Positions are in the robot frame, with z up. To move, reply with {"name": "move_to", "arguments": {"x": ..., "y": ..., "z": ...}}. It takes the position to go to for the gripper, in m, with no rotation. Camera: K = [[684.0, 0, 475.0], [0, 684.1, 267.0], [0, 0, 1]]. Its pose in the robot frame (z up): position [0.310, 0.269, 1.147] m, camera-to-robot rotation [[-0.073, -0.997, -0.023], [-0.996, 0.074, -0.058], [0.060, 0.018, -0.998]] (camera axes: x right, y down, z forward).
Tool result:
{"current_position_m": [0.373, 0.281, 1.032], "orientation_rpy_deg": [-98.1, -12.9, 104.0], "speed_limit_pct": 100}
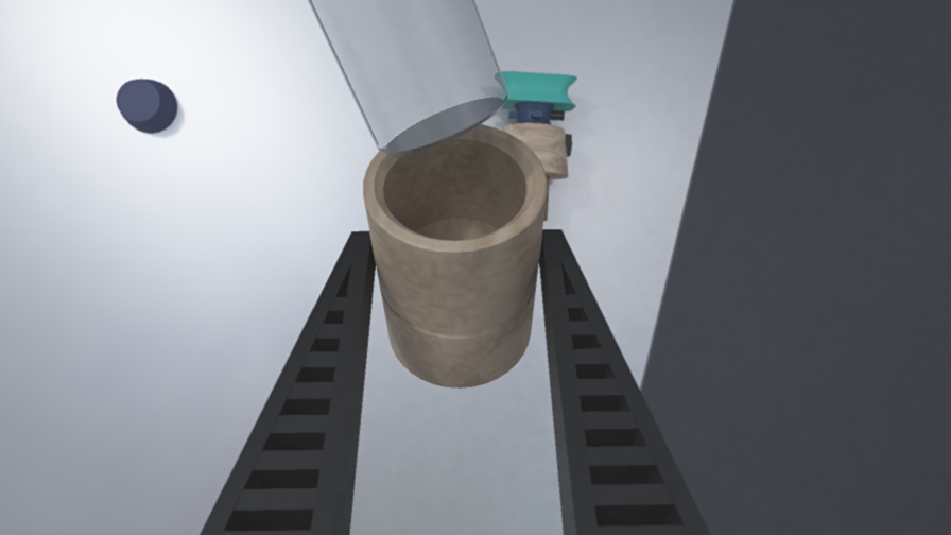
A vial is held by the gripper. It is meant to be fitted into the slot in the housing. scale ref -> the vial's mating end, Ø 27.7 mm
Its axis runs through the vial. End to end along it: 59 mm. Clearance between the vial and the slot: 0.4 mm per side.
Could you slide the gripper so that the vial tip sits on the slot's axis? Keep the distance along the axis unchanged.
{"name": "move_to", "arguments": {"x": 0.367, "y": 0.280, "z": 1.037}}
